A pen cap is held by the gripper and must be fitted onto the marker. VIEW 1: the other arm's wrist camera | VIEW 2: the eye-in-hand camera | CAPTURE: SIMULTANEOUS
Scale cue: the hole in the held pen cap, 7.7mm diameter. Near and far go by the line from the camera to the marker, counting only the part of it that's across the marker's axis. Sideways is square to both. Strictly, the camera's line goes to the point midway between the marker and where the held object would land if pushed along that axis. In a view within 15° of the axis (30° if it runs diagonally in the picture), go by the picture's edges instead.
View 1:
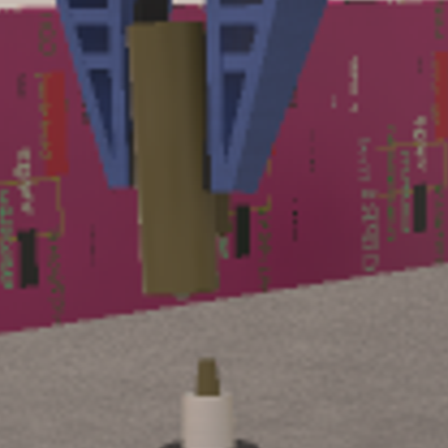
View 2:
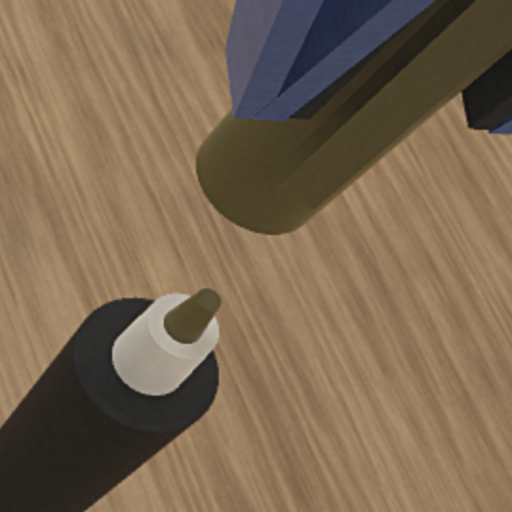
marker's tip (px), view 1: (207, 358)
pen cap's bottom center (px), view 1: (181, 292)
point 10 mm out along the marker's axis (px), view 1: (205, 282)
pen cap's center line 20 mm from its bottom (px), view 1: (172, 135)
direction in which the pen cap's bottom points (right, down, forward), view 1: [0.05, 0.98, 0.17]
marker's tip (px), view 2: (208, 299)
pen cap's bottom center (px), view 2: (254, 180)
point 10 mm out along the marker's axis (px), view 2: (271, 235)
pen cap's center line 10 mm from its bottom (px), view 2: (338, 98)
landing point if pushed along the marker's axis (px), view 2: (198, 244)
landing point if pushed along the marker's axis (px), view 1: (183, 364)
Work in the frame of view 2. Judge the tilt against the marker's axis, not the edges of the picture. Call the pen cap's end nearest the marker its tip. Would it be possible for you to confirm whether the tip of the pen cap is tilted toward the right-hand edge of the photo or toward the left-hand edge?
It is tilted toward the left-hand edge.
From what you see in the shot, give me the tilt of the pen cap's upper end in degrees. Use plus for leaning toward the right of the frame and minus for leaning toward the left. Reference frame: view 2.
3°
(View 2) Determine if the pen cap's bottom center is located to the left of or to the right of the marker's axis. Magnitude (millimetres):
left, 3.7 mm
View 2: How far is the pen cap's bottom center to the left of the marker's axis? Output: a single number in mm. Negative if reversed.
3.7
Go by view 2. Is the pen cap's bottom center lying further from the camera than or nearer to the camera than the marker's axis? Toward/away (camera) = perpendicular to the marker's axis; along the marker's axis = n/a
further
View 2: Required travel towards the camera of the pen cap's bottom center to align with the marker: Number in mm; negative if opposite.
3.8
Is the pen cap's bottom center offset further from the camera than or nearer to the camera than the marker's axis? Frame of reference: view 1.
nearer
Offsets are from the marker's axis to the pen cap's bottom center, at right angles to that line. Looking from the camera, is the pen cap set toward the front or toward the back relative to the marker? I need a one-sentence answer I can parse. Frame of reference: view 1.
It is set toward the front.
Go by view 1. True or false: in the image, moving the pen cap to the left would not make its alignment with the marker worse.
False
